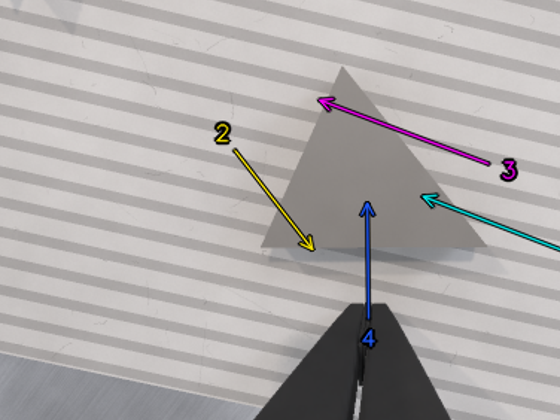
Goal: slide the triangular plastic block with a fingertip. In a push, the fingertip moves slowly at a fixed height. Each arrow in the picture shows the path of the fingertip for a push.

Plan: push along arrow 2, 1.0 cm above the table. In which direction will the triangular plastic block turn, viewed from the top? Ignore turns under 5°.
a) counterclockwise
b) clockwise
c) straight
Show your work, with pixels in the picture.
The push goes from (235, 150) to (312, 249).
In the picture, it goes mostly down.
The center of mass is at (365, 185).
The push's line passes left of the center of mass.
Pushing down, left of the center of mass, turns it counterclockwise.
Answer: a
